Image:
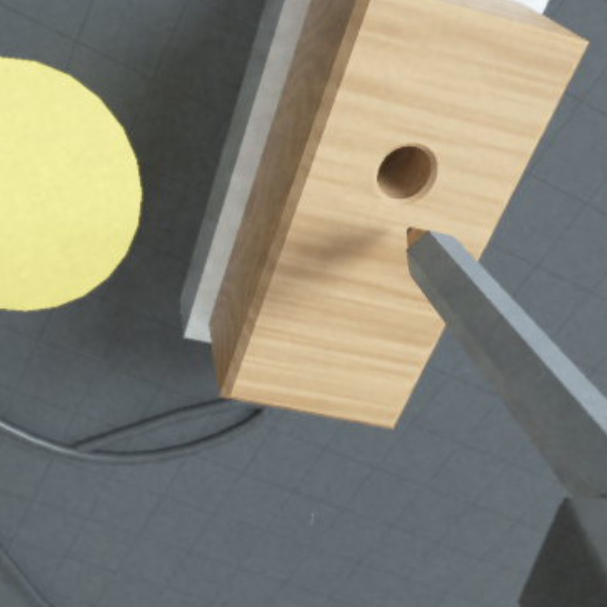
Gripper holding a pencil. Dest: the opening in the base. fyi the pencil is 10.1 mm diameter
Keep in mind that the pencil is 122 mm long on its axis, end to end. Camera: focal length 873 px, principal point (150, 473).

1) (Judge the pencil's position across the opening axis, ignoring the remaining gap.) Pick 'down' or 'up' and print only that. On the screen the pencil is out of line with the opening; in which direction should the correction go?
up
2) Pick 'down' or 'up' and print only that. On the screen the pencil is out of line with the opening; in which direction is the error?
down
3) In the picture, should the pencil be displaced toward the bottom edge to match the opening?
No
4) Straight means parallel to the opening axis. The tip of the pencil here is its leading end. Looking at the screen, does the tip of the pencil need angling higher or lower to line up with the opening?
Higher
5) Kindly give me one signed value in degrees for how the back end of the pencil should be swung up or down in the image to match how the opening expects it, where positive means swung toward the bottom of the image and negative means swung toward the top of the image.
+5°
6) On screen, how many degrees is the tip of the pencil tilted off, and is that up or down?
5°, down
